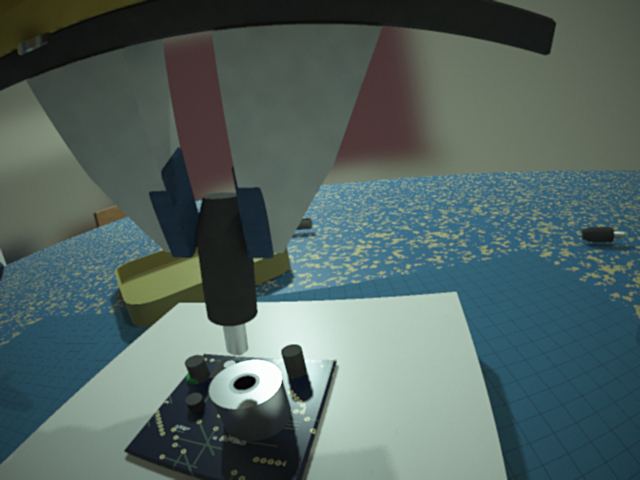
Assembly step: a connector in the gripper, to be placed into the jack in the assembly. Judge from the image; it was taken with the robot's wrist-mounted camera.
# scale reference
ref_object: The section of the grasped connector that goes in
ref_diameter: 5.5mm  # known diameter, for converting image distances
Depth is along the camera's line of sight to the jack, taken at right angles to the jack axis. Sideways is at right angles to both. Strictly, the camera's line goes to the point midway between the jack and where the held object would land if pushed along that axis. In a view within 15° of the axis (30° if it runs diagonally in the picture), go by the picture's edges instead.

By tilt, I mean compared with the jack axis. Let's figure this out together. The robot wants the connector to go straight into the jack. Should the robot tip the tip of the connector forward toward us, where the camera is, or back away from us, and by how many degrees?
Forward toward us, 4 degrees.
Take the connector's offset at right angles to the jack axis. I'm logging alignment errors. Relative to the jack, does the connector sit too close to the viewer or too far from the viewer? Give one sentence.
It sits too far from the viewer.
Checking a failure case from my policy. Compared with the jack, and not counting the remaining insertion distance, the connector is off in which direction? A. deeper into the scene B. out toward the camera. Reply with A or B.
A
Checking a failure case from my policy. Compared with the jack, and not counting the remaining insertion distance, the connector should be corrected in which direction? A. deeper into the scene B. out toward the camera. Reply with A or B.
B
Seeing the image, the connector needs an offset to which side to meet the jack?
The left
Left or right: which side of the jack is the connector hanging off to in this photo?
right
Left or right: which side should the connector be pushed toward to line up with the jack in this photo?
left
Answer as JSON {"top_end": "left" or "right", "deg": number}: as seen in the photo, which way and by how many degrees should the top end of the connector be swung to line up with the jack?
{"top_end": "left", "deg": 8}
